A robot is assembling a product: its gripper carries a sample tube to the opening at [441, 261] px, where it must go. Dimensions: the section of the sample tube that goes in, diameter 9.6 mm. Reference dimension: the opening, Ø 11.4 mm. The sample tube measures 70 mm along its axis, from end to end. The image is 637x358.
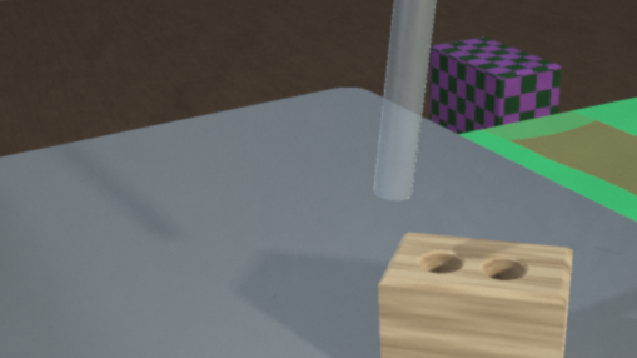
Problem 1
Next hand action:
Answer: Swing the sample tube's tail end 8 deg left and 7 deg to the near side, pivoting on its lower end. Move the sample tube 12.4 mm right and 5.5 mm to the far side. Then push it straight in.
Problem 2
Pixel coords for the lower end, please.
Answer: (392,195)
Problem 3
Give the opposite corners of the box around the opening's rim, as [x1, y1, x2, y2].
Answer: [419, 251, 462, 272]
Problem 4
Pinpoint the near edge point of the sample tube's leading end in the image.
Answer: (392,200)
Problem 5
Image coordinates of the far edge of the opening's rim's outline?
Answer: (440,251)
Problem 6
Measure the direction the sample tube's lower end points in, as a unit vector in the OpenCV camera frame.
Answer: [-0.09, 0.93, 0.34]
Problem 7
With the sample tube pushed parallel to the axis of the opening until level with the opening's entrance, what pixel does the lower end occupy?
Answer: (394,272)
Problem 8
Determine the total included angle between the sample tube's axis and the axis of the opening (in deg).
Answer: 10 deg
